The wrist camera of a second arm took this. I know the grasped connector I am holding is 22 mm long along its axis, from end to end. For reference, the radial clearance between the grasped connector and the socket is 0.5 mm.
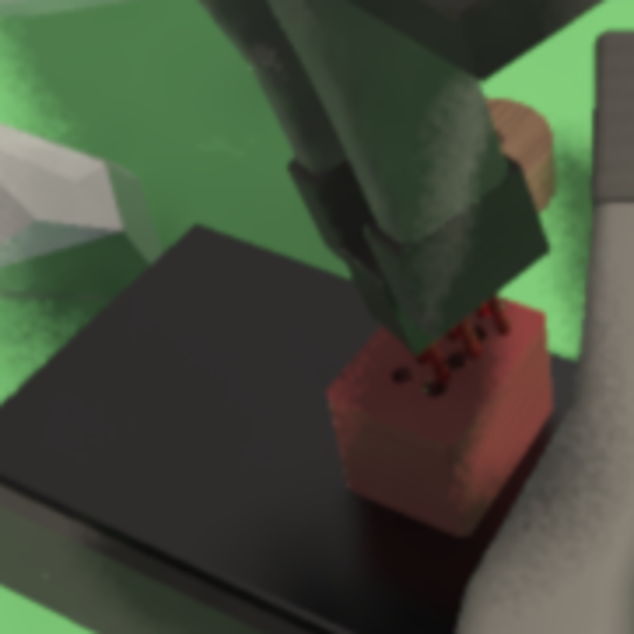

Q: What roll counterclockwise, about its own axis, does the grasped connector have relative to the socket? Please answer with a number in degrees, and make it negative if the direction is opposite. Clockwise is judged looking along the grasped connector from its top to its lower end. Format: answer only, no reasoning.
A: -23
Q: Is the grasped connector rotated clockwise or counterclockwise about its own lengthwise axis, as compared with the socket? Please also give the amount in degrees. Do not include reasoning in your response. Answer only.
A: clockwise, 23 degrees
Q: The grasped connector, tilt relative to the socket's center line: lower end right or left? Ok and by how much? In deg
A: right, 12 degrees
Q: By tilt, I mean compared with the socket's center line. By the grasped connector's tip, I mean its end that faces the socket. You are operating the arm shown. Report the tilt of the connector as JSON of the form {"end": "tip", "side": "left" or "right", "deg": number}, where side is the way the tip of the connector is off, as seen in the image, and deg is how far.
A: {"end": "tip", "side": "right", "deg": 12}
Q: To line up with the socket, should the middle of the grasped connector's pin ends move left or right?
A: left
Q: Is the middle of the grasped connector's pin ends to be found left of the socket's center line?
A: no
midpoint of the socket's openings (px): (440, 353)
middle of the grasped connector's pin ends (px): (464, 345)
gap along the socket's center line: 1 mm
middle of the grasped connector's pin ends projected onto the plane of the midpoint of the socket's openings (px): (465, 352)
